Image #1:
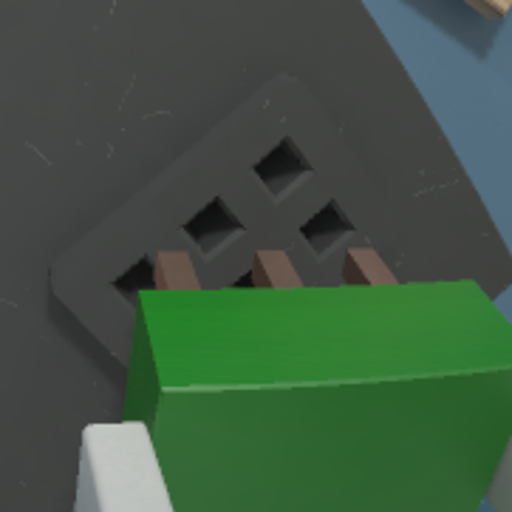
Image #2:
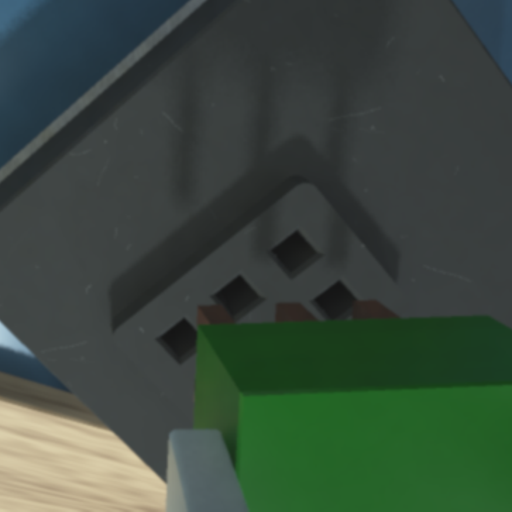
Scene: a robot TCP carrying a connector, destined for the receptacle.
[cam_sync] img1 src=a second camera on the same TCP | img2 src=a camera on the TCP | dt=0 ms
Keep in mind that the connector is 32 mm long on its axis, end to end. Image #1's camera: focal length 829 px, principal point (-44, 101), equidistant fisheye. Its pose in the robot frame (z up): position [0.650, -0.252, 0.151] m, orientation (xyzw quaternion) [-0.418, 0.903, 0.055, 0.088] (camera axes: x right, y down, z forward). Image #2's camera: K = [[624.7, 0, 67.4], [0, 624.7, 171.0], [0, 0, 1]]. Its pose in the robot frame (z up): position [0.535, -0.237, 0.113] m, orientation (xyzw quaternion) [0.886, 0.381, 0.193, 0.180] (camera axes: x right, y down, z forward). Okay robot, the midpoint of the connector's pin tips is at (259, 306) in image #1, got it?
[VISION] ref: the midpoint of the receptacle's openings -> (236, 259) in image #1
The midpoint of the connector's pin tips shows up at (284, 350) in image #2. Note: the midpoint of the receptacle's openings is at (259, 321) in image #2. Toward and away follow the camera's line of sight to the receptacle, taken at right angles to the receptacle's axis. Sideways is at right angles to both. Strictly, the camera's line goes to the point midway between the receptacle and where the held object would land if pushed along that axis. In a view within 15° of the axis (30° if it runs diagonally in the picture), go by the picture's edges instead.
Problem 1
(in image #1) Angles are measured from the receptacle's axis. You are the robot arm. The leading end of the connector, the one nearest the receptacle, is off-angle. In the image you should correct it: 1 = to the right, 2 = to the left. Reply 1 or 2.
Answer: 2
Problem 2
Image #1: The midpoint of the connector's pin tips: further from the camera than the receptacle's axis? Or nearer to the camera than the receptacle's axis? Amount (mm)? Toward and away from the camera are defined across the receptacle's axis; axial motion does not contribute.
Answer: 1 mm further
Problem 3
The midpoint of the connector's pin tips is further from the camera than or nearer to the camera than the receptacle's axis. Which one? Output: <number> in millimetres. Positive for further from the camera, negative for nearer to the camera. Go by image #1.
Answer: 1
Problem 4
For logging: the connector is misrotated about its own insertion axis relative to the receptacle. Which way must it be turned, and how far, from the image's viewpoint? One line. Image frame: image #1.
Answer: counterclockwise 42 degrees
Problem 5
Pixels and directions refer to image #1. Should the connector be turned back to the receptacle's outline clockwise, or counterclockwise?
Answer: counterclockwise
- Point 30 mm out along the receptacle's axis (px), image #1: (320, 383)
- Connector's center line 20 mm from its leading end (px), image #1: (304, 408)
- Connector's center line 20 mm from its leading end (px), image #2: (351, 428)
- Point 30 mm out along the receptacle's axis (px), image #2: (331, 439)
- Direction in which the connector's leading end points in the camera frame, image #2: [-0.07, -0.20, 0.98]
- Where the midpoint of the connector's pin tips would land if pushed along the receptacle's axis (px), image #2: (262, 315)
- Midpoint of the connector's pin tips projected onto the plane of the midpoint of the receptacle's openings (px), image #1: (232, 266)
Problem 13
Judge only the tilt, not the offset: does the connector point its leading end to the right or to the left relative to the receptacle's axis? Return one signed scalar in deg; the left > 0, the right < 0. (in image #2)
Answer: 5
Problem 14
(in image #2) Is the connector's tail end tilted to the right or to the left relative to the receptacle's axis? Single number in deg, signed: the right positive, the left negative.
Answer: 5
